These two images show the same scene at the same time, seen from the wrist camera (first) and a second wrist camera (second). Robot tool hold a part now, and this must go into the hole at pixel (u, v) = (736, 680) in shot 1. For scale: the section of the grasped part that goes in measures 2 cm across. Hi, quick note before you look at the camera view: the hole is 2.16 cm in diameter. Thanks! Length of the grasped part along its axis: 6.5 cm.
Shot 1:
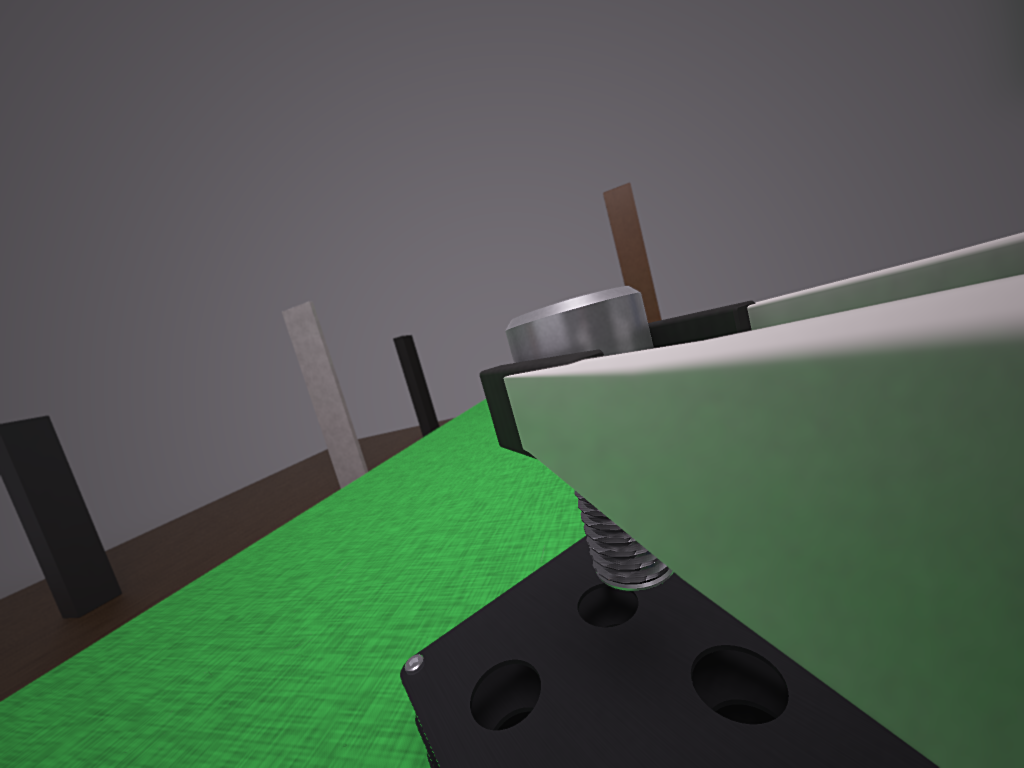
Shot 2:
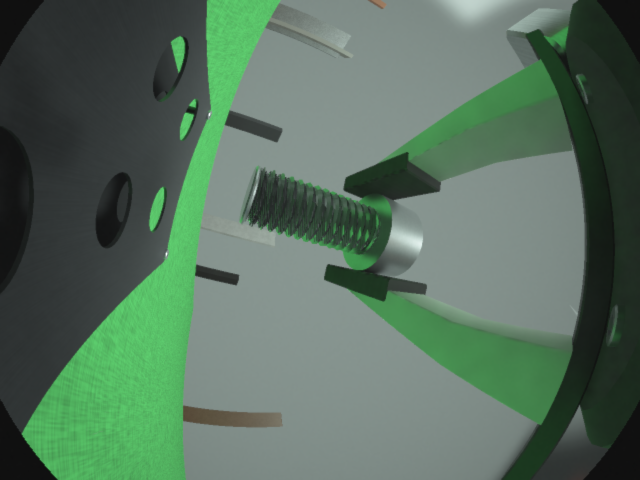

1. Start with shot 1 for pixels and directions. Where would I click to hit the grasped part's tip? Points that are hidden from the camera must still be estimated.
(634, 565)

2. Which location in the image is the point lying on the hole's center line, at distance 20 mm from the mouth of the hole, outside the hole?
(720, 610)

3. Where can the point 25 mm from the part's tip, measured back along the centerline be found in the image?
(610, 469)

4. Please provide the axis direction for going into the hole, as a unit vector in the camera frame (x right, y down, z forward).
[0.26, 0.96, 0.10]

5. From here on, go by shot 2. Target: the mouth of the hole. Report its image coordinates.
(115, 210)

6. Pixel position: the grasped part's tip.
(247, 193)

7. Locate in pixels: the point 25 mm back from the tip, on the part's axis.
(317, 215)

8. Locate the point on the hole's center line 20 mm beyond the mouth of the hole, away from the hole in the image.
(175, 228)

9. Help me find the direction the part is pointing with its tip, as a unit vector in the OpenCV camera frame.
[-0.88, -0.25, -0.41]

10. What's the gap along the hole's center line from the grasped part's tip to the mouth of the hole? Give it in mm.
37 mm

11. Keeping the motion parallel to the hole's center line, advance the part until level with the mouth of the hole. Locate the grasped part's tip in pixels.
(141, 163)

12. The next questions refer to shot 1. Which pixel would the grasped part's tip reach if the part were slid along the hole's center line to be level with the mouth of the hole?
(668, 698)

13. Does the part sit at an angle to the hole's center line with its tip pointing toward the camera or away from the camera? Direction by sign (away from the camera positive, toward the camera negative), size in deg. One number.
0

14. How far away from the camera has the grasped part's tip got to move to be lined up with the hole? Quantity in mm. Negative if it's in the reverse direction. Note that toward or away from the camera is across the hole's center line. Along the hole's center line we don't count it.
5

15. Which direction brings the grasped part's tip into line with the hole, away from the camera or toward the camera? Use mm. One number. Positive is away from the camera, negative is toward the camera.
5

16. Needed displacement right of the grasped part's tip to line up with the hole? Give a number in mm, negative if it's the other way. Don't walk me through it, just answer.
17

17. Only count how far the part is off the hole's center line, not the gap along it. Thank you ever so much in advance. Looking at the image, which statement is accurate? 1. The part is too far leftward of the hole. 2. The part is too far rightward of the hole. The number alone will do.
1
